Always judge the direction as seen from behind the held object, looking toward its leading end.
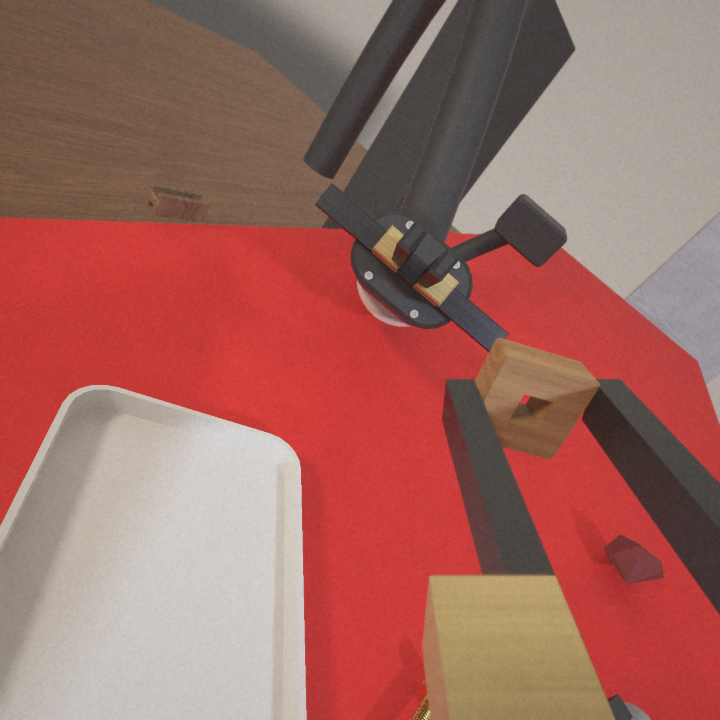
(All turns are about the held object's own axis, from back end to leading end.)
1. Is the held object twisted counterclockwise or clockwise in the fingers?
Clockwise
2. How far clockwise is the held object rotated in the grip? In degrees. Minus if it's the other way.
18
